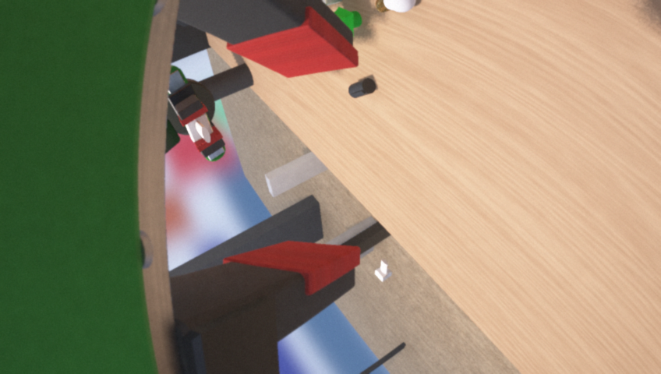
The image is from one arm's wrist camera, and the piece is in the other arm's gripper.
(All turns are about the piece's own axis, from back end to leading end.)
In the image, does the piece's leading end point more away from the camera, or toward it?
Toward
